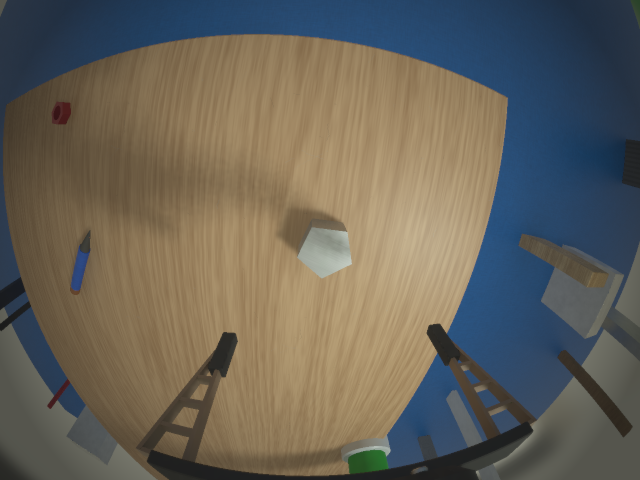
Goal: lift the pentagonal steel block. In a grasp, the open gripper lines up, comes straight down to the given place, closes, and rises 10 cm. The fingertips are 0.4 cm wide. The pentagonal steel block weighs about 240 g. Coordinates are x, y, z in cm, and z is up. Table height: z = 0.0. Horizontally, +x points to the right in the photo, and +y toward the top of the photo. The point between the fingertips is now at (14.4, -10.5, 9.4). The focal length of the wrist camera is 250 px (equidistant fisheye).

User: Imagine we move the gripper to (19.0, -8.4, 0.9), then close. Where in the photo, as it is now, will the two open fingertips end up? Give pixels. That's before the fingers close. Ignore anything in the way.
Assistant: (316, 247) and (438, 244)

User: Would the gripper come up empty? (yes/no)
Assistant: yes

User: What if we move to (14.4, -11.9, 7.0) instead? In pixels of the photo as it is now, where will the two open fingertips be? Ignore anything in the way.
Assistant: (249, 329) and (410, 323)

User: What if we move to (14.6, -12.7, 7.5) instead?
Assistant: (252, 343) and (412, 336)

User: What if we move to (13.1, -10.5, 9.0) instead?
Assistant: (218, 331) and (404, 327)

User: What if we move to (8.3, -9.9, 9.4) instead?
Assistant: (146, 318) and (322, 328)
